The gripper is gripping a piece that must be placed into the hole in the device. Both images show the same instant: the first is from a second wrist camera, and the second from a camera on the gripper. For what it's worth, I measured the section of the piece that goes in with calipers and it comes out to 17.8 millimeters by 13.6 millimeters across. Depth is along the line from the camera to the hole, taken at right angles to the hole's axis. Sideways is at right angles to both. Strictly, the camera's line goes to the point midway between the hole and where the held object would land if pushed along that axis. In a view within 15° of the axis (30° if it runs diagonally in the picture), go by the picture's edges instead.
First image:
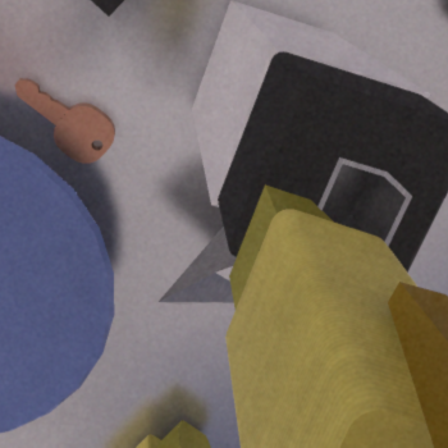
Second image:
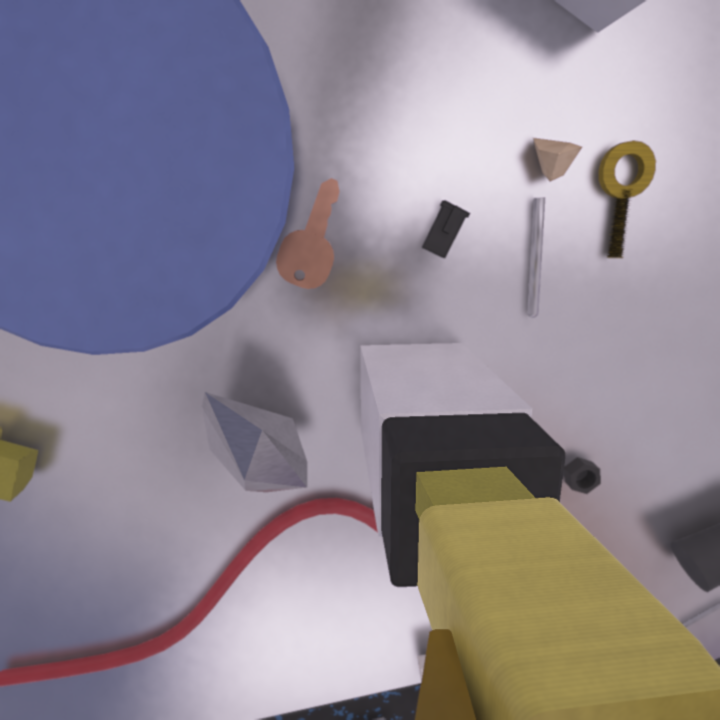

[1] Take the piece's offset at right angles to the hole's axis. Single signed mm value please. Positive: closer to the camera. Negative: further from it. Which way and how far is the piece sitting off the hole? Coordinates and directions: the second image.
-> 16
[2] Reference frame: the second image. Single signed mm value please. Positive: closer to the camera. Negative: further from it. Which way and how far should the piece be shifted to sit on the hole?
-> -16
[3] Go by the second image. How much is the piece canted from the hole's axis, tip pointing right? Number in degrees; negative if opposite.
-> -4
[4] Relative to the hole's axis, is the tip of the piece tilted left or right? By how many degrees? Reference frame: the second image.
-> 4 deg left
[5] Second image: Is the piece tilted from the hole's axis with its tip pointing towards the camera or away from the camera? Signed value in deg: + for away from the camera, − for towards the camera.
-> 2
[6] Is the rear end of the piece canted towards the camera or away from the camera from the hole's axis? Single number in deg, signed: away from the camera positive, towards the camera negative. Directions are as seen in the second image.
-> -2
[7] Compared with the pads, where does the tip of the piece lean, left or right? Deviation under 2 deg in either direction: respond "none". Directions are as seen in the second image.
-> left
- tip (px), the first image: (284, 242)
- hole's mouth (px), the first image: (358, 216)
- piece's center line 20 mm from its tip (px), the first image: (312, 316)
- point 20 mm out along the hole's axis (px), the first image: (403, 282)
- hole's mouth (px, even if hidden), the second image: (463, 534)
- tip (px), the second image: (459, 500)
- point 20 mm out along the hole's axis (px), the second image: (492, 602)
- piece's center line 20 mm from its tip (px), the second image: (500, 565)
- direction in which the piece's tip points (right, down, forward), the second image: [-0.12, -0.23, 0.97]
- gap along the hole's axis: 10 mm
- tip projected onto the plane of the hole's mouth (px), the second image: (447, 474)
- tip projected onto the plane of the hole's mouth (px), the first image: (272, 212)
